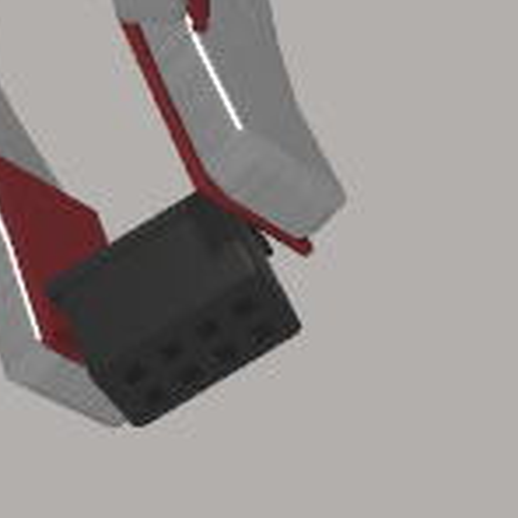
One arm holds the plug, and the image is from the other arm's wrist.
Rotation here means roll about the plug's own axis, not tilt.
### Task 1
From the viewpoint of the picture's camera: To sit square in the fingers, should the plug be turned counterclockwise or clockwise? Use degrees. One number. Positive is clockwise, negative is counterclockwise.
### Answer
-19
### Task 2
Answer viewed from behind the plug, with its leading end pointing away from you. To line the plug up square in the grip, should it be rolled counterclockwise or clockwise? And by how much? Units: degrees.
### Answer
Clockwise, 19°
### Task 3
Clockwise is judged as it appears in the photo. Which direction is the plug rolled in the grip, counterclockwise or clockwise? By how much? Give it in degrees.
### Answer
Clockwise, 19°
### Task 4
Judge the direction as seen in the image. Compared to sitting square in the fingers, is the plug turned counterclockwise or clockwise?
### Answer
Clockwise
